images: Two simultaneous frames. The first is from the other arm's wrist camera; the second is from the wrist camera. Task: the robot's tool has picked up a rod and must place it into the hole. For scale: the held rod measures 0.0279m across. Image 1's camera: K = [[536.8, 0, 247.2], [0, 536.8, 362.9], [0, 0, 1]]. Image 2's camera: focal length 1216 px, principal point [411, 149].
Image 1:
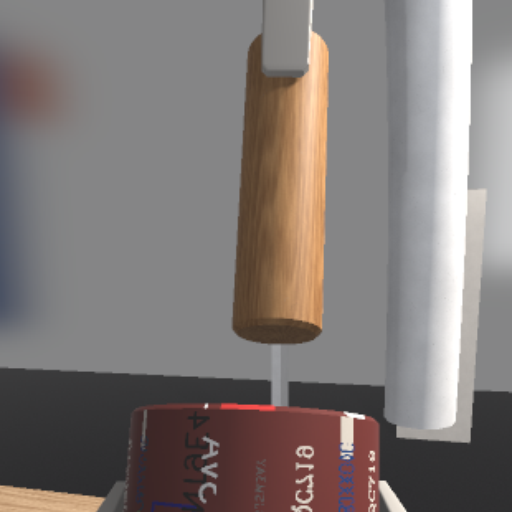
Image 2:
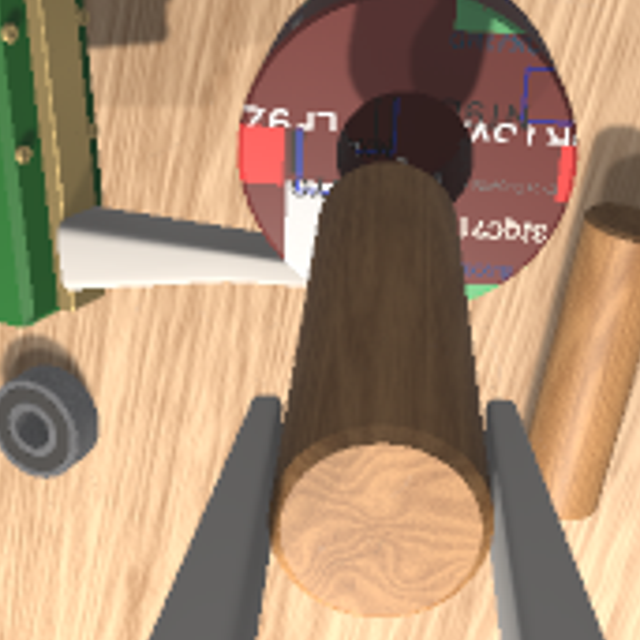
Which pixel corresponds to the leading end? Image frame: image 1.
[276, 335]
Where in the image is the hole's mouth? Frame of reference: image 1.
[254, 416]
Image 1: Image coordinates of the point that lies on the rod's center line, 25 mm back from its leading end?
[279, 259]
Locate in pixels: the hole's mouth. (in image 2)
[404, 157]
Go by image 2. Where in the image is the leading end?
[387, 225]
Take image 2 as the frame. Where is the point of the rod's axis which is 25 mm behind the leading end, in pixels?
[386, 276]
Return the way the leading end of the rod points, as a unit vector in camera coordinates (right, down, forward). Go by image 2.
[-0.01, -0.31, 0.95]
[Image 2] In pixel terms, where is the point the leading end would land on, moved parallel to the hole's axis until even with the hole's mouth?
[390, 183]
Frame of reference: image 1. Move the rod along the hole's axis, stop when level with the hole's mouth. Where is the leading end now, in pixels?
[273, 416]
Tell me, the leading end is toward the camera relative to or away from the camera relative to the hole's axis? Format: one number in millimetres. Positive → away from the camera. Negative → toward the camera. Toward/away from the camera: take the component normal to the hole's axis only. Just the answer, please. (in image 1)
-3
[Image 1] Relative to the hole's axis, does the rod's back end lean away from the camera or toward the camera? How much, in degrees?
Away, 1°
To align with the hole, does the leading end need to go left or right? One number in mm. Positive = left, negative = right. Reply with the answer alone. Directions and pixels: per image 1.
6
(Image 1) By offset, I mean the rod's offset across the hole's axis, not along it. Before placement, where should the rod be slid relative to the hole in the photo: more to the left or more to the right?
It should be slid more to the left.
